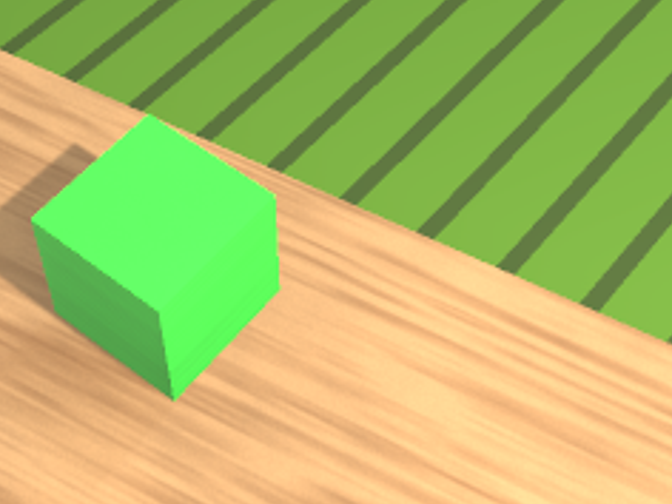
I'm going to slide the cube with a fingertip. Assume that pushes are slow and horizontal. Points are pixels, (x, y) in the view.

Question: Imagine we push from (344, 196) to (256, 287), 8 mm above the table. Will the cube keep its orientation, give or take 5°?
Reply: No.
